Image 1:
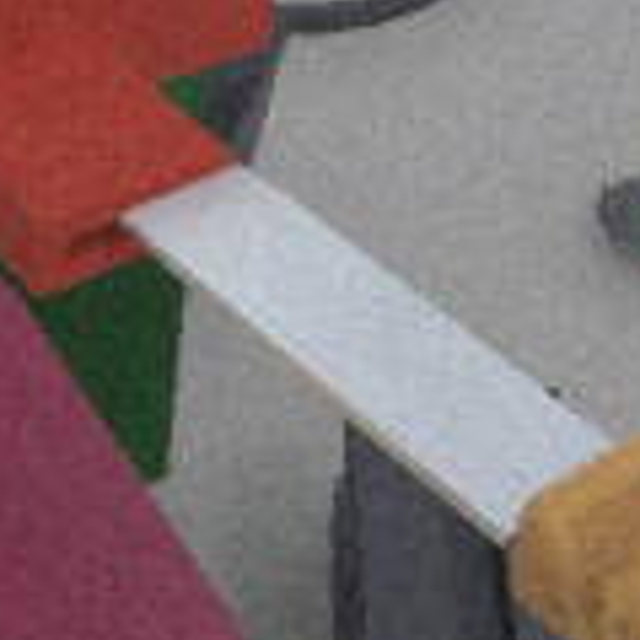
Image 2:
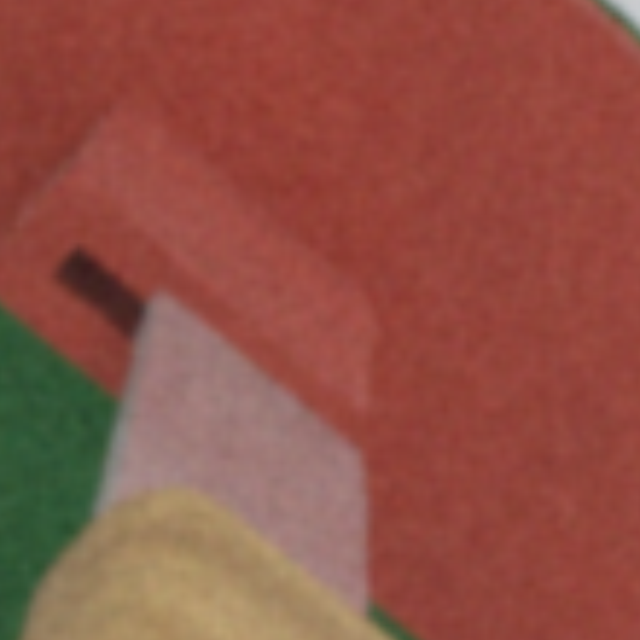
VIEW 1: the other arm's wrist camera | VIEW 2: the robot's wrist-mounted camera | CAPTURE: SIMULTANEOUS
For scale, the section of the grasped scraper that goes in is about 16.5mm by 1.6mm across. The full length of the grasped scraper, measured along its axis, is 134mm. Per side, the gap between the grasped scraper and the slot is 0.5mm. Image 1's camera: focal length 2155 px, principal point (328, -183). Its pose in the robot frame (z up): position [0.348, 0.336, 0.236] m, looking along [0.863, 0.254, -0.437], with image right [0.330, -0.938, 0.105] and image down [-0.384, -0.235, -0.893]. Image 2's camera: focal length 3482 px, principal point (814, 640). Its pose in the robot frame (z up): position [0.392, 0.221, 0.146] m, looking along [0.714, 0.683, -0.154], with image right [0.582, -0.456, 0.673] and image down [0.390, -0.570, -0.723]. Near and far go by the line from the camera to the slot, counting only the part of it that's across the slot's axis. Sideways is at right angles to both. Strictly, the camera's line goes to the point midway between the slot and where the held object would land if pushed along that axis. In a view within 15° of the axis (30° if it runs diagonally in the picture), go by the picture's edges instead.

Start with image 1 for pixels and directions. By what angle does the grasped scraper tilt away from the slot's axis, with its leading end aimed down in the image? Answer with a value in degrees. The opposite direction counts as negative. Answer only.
2

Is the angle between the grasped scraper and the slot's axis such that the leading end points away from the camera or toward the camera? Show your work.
If it were straight, the grasped scraper would be seen about 51° from end-on
It's seen about 53° from end-on
Its rear end leans 53 - 51 = 2° away from the camera, so its leading end points toward the camera
Answer: Toward

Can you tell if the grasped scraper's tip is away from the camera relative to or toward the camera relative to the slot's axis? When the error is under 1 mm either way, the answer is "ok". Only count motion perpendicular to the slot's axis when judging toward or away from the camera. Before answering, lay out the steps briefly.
Image 1: leading end at (180, 192), slot at (136, 222)
Image 2: leading end at (256, 375), slot at (172, 350)
Let g be the gap along the axis, d the offset away from image 1's camera, and s the offset downward in image 1
s ≈ -5.3 mm
In image 1 it looks 1.3 mm out along the axis: 0.78 g + 0.63 d + 0.01 s = 1.3
In image 2 it looks -0.6 mm out along the axis: 0.22 g + 0.9 d + 0.37 s = -0.6
Solving: g = 0.6 mm, d = 1.4 mm
Answer: Away

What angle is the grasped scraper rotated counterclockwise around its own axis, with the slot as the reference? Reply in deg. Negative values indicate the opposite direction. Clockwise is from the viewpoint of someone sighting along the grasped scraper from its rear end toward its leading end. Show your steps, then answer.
Across its leading end, its midline runs from (118, 218) to (239, 166)
Matched to the slot, that would run from (118, 219) to (239, 166)
So it's rolled about 0°
Answer: 0

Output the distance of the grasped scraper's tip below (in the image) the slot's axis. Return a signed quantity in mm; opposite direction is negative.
-5.3

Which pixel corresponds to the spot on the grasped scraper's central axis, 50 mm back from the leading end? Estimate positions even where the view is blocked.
(526, 467)

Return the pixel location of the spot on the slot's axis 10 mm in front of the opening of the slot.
(193, 274)

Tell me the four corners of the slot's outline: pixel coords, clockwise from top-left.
(66, 239), (205, 185), (203, 206), (64, 261)

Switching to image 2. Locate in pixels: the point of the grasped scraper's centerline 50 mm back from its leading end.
(232, 617)

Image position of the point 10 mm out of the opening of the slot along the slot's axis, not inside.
(158, 383)

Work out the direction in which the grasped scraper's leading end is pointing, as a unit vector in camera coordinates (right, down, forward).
[-0.13, -0.31, 0.94]

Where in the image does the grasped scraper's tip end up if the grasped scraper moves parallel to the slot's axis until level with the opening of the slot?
(257, 373)

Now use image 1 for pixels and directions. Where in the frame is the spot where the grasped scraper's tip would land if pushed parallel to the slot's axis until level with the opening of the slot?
(177, 189)
